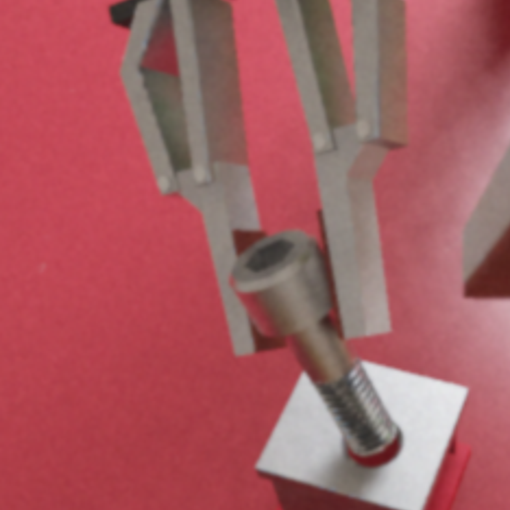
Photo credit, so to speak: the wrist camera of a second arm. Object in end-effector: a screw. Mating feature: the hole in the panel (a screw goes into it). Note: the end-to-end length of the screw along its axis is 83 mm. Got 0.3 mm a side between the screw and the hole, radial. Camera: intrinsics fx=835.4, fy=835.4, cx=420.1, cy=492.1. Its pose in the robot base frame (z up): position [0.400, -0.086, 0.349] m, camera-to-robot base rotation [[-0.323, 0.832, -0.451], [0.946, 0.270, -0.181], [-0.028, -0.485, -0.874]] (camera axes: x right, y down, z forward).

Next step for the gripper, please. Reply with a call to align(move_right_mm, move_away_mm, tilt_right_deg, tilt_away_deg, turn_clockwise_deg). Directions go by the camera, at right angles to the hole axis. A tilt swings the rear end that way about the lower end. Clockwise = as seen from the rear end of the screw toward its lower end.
align(-0.4, 0.8, 17, -17, 0)

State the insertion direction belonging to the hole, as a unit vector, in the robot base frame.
[0.00, 0.00, -1.00]

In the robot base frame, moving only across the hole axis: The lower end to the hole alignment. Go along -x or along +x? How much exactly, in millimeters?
-x, 0.5 mm

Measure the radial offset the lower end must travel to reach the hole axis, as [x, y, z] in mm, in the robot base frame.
[-0.5, -0.7, 0.0]

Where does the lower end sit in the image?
(373, 437)

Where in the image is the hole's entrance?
(372, 441)

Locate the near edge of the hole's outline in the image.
(376, 464)

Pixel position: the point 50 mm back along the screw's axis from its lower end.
(315, 336)

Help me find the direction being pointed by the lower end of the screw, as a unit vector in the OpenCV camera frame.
[0.36, 0.65, 0.68]

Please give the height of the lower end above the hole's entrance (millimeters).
3.8 mm

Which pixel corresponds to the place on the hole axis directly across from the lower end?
(372, 436)

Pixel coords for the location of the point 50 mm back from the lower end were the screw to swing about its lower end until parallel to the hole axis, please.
(361, 354)

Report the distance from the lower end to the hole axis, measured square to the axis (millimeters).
0.9 mm

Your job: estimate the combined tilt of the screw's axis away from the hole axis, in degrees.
24°
